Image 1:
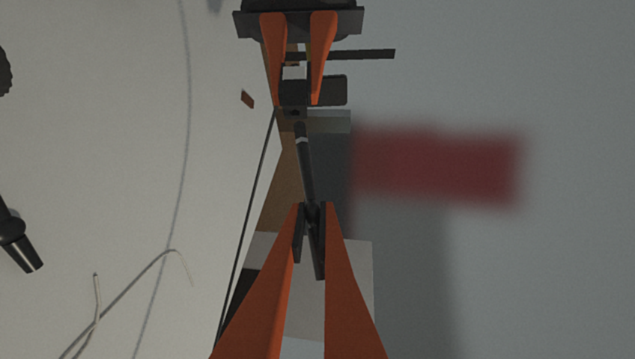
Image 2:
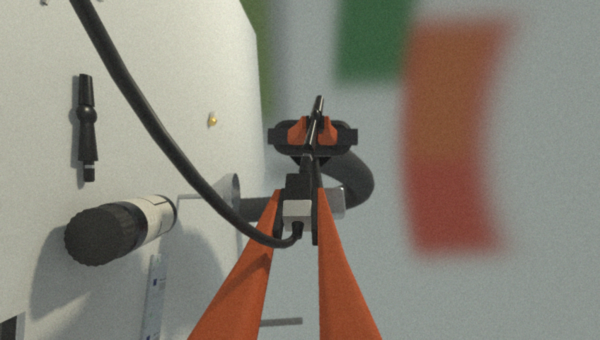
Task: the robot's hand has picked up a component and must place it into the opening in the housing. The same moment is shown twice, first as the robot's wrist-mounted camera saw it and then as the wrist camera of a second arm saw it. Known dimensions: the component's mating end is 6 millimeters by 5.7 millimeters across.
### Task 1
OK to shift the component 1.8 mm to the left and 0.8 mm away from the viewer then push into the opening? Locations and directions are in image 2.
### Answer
No. Swing the component's rear end 8° to the left, pivoting on its tip. Then make that move, and guide it straight in.
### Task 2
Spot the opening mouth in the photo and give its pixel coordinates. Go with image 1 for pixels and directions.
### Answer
x=295, y=112
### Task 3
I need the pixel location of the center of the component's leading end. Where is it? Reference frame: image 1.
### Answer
x=298, y=123
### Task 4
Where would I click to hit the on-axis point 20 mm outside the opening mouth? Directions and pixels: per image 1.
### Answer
x=294, y=148
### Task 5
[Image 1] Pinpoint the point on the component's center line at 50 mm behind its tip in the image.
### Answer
x=314, y=220
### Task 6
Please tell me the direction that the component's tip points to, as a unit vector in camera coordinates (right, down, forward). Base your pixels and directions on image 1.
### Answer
[-0.15, -0.94, 0.31]
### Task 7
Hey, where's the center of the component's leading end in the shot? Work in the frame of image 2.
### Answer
x=303, y=172
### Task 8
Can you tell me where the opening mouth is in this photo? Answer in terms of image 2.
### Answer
x=299, y=181
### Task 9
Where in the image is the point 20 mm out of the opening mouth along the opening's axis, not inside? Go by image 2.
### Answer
x=300, y=154
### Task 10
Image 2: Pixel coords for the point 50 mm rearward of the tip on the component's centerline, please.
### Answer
x=315, y=118
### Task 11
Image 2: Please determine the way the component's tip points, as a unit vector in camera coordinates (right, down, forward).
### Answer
[-0.19, 0.70, -0.69]
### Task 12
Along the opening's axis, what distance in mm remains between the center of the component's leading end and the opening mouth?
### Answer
5.7 mm
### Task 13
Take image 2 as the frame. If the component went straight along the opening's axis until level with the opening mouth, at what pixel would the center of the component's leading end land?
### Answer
x=303, y=180
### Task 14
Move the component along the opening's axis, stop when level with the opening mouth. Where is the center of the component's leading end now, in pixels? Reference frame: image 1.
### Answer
x=299, y=113
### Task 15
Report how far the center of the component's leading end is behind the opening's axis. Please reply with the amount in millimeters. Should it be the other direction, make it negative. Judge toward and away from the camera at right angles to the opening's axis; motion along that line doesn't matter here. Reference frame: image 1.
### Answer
0.4
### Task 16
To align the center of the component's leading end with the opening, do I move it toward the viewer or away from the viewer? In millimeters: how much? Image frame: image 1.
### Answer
Toward, 0.4 mm
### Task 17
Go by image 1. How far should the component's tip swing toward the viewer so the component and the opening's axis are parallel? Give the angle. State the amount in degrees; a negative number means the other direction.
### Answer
1
